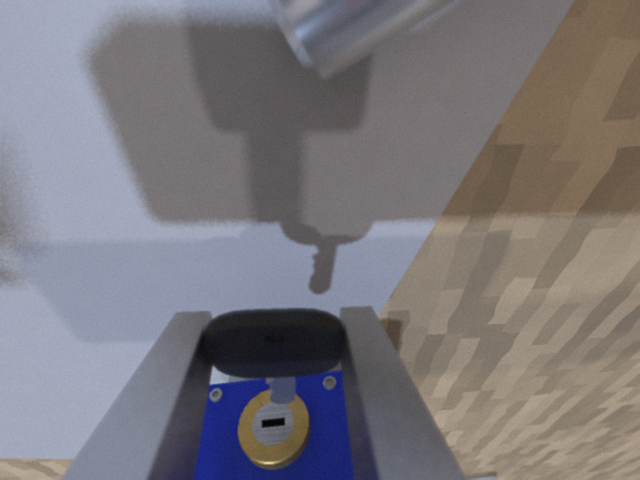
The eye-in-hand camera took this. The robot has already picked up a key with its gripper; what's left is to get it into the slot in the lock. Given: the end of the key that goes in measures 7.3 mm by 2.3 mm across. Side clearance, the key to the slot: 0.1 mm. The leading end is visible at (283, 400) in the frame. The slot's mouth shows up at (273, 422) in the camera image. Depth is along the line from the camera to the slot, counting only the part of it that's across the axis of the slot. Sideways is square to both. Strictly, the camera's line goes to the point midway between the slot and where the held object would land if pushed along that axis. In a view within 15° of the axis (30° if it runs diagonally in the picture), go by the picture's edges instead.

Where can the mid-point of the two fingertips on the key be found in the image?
(277, 323)
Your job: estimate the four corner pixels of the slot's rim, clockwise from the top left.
(261, 419), (284, 417), (284, 425), (261, 428)
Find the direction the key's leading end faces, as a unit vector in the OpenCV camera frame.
[-0.05, 0.64, 0.77]
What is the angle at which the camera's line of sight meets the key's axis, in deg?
15°
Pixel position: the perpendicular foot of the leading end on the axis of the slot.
(263, 401)
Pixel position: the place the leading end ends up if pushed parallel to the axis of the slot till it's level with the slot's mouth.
(290, 421)
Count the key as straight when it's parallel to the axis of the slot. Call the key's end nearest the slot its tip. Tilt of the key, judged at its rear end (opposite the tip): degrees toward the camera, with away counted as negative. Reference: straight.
11°
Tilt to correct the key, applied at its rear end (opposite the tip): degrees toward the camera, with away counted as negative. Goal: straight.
-11°
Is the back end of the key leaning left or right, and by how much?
Right, 3°
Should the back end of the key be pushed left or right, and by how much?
Left, 3°
